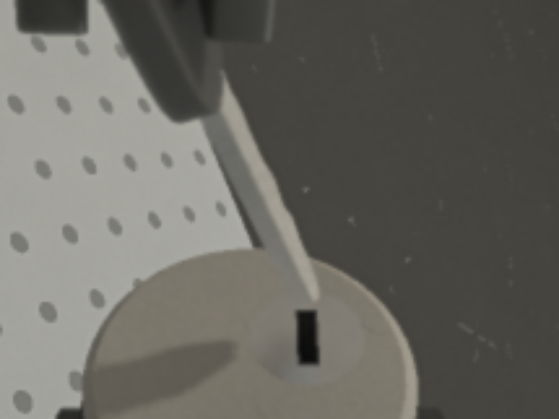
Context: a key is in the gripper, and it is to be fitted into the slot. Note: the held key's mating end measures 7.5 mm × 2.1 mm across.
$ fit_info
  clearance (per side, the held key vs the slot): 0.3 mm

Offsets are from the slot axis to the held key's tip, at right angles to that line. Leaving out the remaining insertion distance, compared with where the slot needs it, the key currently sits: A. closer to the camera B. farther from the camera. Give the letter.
B
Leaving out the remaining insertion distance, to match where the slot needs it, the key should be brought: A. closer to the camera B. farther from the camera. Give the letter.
A
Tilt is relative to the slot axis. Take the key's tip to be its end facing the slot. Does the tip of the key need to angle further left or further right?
Further left
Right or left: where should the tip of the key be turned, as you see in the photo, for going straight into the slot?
left
